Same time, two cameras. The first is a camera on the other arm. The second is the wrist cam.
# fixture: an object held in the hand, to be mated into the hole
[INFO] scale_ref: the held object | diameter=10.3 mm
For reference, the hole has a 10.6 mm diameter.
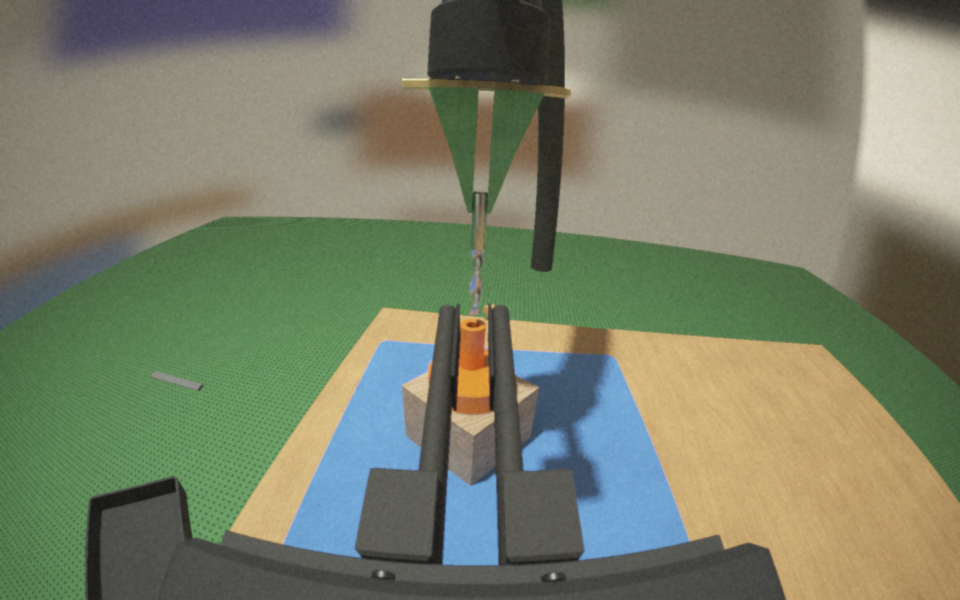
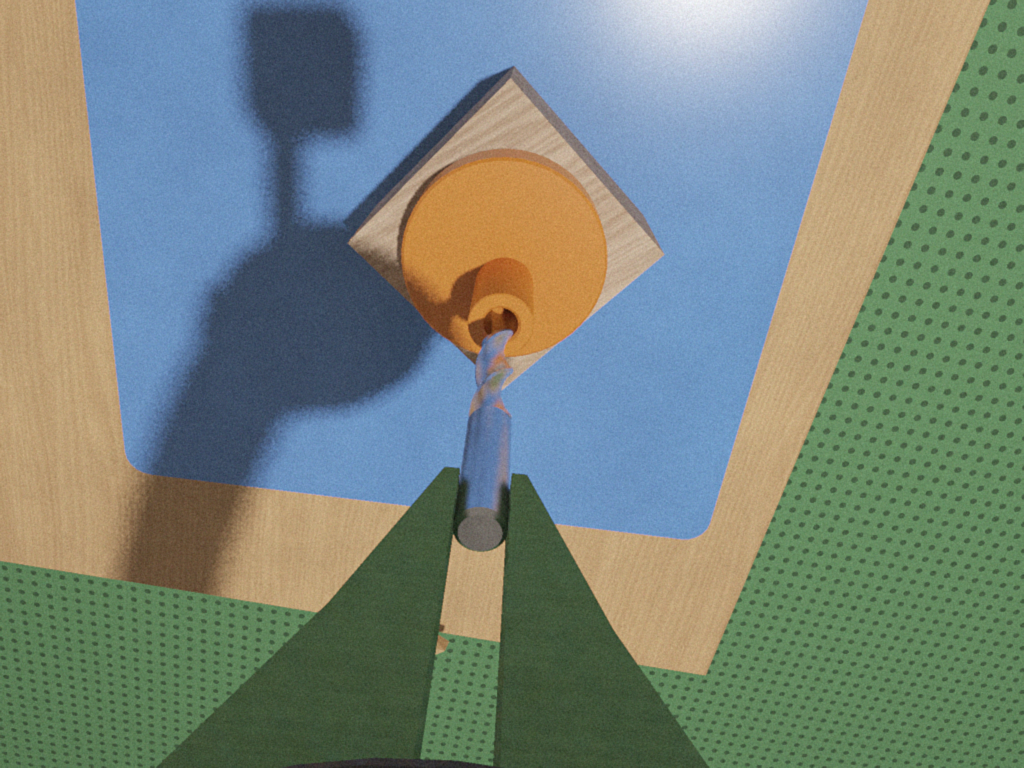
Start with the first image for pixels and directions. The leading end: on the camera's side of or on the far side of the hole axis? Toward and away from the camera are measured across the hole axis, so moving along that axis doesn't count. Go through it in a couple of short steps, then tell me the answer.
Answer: The first image: leading end at (474, 313), hole at (473, 324)
The second image: leading end at (497, 338), hole at (500, 325)
Let g be the gap along the axis, d the offset away from the first image's camera, and s the offset to the right in the first image
s ≈ 0.7 mm
In the first image it looks 8.2 mm out along the axis: 0.88 g + 0.47 d = 8.2
In the second image it looks 4.0 mm out along the axis: 0.37 g + 0.93 d = 4.0
Solving: g = 8.9 mm, d = 0.8 mm
Final answer: far side

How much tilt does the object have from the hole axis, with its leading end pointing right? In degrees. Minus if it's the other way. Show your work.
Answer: Leading end at (474, 313)
50 mm back along its center line: (477, 250)
If it were straight, that would be at (477, 250)
The difference has a component of 0.4 px left
At about 1.41 px/mm, that's 0.4 / 1.41 = 0.3 mm
Its rear end leans asin(0.3 / 50) = 0° that way
Final answer: 0
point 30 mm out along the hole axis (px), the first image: (475, 288)
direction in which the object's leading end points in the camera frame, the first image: [-0.05, 0.91, 0.41]
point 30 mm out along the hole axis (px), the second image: (496, 367)
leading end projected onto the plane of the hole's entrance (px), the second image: (498, 327)
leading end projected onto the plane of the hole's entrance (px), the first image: (474, 323)

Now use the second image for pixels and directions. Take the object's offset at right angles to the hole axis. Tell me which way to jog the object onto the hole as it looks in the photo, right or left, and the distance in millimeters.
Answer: Right, 0.7 millimeters

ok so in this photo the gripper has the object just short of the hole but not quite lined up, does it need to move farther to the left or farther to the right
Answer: farther to the right
